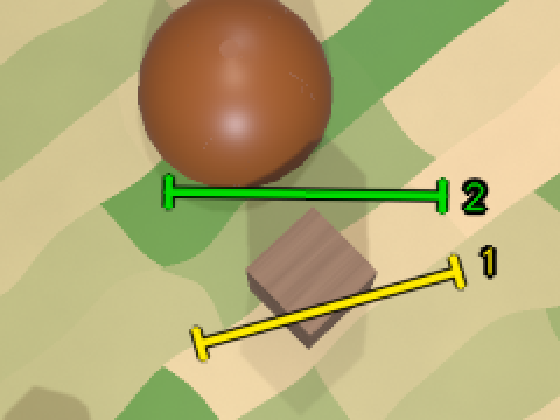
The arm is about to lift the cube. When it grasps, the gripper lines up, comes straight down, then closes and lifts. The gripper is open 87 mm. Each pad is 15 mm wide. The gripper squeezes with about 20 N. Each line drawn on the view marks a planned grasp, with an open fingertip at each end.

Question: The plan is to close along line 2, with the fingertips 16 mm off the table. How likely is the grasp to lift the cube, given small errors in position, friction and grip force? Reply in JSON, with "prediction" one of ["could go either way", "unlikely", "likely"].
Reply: {"prediction": "unlikely"}
